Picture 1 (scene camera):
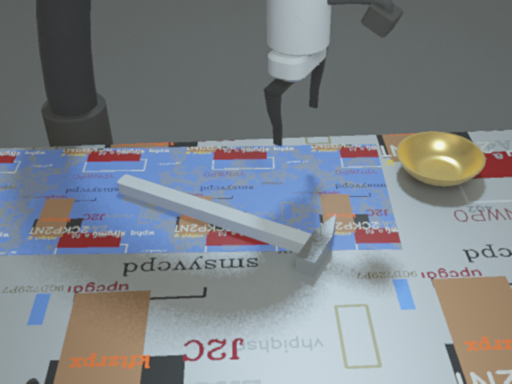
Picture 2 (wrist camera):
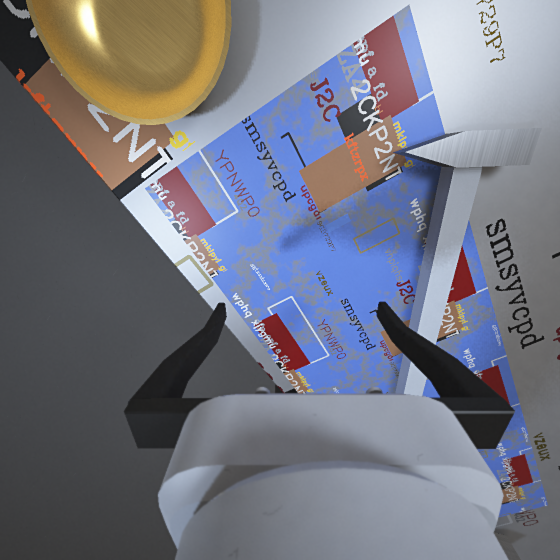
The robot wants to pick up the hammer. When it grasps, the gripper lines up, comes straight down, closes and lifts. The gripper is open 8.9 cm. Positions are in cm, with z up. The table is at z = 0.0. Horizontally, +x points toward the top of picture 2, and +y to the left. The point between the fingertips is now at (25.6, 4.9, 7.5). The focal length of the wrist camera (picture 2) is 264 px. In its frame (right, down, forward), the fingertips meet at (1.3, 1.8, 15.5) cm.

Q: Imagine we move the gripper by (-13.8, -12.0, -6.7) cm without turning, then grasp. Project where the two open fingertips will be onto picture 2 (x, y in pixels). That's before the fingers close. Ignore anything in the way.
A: (365, 391) and (452, 391)

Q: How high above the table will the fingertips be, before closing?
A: 0.9 cm

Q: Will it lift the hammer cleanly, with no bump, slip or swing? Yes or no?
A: No
